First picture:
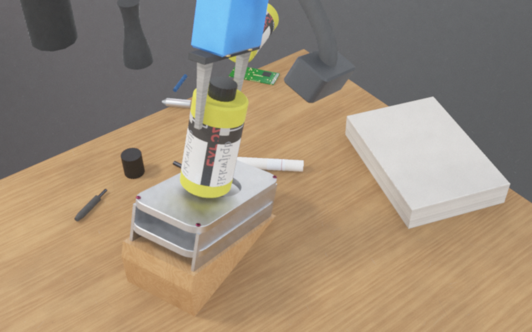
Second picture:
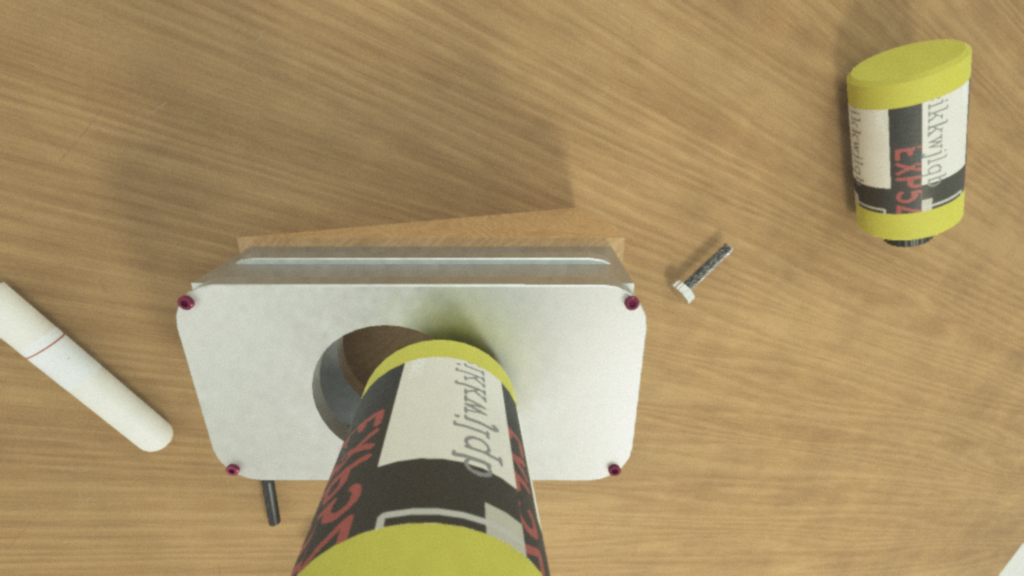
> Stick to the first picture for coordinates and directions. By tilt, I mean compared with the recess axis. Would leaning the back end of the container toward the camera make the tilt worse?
Yes

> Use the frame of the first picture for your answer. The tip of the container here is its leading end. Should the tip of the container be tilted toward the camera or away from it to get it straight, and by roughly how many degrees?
Toward the camera, 7°

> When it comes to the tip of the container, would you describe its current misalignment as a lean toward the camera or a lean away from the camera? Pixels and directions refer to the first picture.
Away

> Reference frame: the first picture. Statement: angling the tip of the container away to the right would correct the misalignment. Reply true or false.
true

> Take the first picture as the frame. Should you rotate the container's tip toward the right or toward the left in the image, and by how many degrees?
Toward the right, 2°

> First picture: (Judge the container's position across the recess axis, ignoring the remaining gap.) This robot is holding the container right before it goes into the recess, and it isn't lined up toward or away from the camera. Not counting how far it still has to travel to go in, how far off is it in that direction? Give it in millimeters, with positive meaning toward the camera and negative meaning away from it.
+14 mm

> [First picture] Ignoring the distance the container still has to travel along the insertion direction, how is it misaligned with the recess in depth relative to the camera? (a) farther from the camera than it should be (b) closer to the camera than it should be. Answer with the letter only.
b

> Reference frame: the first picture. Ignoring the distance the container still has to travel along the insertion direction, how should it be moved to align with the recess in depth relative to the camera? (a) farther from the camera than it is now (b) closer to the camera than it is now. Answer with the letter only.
a

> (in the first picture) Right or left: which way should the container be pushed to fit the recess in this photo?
It should be pushed to the right.

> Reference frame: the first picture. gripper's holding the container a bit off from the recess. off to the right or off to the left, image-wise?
to the left
